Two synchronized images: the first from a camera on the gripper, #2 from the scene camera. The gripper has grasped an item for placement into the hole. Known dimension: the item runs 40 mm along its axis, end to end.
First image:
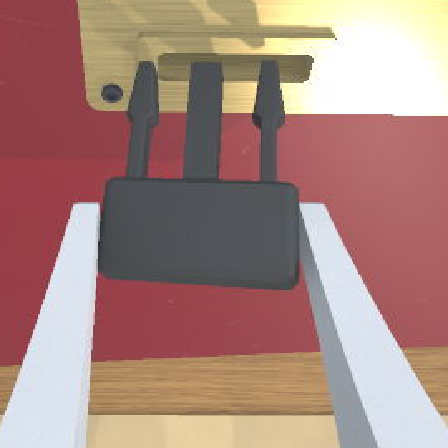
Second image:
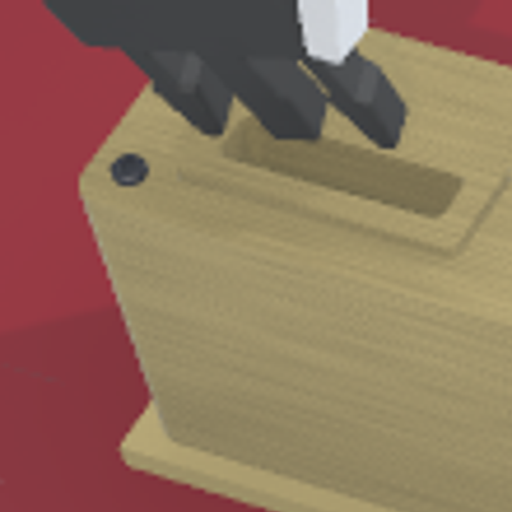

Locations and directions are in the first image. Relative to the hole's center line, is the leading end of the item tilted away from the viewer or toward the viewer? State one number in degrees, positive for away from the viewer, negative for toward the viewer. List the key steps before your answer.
If it were straight, the item would be seen about 40° from end-on
It's seen about 59° from end-on
Its rear end leans 59 - 40 = 19° away from the viewer, so its leading end points toward the viewer
=> -19
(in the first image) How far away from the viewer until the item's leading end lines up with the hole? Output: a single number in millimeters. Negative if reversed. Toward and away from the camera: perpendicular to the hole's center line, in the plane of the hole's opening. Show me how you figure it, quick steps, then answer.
The first image: leading end at (207, 68), hole at (234, 68)
The second image: leading end at (304, 120), hole at (341, 166)
Let g be the gap along the axis, d the offset away from the first image's camera, and s the offset to the right in the first image
s ≈ -5.1 mm
In the first image it looks -0.6 mm out along the axis: 0.64 g + 0.77 d + 0.03 s = -0.6
In the second image it looks 6.2 mm out along the axis: 0.72 g - 0.6 d - 0.35 s = 6.2
Solving: g = 3.3 mm, d = -3.4 mm
=> 3.4
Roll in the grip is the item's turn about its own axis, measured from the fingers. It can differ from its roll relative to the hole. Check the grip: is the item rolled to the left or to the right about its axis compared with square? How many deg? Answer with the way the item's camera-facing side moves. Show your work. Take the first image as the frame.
Across its leading end, its midline runs from (141, 69) to (277, 68)
Square in the fingers, that would run from (140, 63) to (275, 74)
So it's rolled about 10° to the left
=> Left, 10 degrees
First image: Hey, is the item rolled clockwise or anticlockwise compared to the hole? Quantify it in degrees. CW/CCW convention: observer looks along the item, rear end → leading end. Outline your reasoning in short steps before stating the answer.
Across its leading end, its midline runs from (141, 69) to (277, 68)
Matched to the hole, that would run from (140, 63) to (276, 73)
So it's rolled about 9° anticlockwise
=> Anticlockwise, 9 degrees
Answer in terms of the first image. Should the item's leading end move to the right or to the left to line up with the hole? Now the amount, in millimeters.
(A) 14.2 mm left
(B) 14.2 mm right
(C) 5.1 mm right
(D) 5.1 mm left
C
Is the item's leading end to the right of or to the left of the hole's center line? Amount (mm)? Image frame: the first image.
Left, 5.1 mm
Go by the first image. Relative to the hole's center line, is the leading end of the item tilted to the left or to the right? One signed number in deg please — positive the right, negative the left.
8
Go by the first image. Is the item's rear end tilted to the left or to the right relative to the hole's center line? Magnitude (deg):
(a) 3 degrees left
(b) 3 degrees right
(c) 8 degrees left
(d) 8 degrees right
c
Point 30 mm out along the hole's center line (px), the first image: (250, 186)
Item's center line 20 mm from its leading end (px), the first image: (201, 166)
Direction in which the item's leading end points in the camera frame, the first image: [0.10, -0.89, 0.44]
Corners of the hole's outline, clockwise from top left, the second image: (245, 113), (468, 178), (439, 220), (215, 155)
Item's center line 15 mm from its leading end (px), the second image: (248, 59)
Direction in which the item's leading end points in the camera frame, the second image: [0.25, 0.27, 0.93]
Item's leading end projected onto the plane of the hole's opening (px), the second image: (310, 140)
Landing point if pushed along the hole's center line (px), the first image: (206, 58)
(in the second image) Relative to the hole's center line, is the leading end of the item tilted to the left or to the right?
Right
